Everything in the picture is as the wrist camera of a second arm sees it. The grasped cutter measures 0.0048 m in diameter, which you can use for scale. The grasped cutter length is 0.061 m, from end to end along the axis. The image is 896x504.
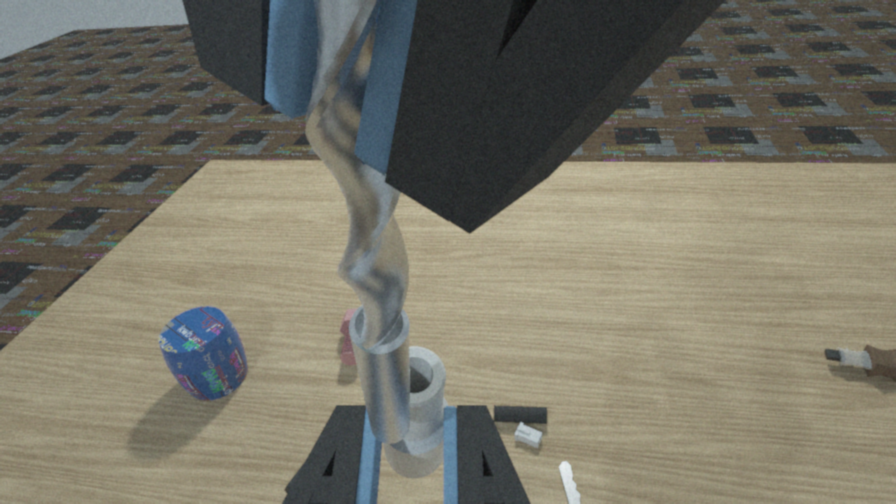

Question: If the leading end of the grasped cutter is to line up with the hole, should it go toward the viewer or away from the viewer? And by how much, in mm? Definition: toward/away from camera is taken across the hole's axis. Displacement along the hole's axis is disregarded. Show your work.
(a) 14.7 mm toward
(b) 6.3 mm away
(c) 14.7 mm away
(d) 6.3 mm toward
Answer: Leading end at (390, 424), hole at (414, 374)
Gap along the axis ≈ 0.4 mm
Pushed straight in, it lands at (390, 425)
Its miss has a component of 48.5 px toward the viewer
Scale that way ≈ 7.69 px/mm
Offset = 48.5 / 7.69 = 6.3 mm
Answer: b

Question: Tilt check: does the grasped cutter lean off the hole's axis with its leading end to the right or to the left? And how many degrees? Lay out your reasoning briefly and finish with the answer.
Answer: Leading end at (390, 424)
50 mm back along its center line: (353, 95)
If it were straight, that would be at (343, 89)
The difference has a component of 10.8 px to the right
At about 22.77 px/mm, that's 10.8 / 22.77 = 0.5 mm
Its rear end leans asin(0.5 / 50) = 1° that way, so its leading end points to the left
Answer: Left, 1 deg

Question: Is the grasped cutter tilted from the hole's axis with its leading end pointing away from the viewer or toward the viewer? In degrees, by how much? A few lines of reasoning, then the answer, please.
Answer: If it were straight, the grasped cutter would be seen about 17° from end-on
It's seen about 16° from end-on
Its rear end leans 17 - 16 = 1° toward the viewer, so its leading end points away from the viewer
Answer: Away, 1 deg
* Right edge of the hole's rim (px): (433, 373)
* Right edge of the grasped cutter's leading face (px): (406, 423)
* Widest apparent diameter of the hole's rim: 39 px
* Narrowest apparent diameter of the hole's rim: 36 px
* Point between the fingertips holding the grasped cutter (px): (376, 123)
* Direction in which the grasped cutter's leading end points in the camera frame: [-0.05, 0.56, 0.83]
